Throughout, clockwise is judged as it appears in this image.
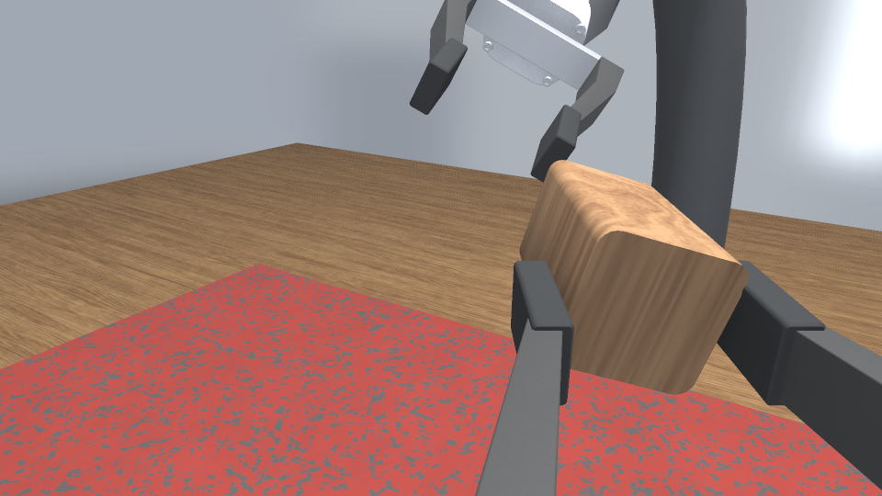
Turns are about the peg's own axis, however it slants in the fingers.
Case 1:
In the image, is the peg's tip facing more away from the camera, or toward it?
away
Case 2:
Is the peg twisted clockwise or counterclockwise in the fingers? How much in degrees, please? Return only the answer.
clockwise, 16°
